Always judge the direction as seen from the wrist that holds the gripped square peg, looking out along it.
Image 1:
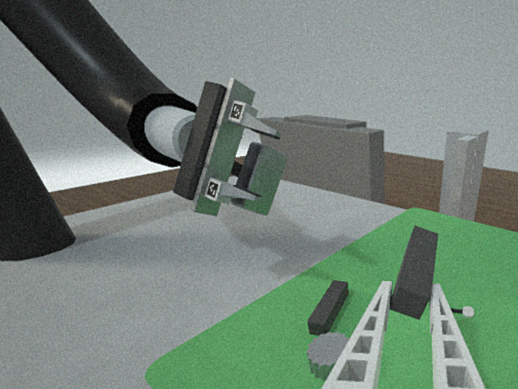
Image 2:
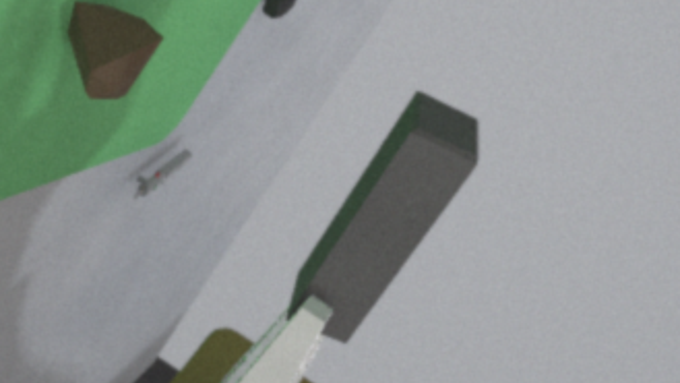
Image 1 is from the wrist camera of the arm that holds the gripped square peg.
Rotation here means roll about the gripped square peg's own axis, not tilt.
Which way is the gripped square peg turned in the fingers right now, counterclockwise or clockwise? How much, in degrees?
clockwise, 16°

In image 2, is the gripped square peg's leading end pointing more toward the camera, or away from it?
toward
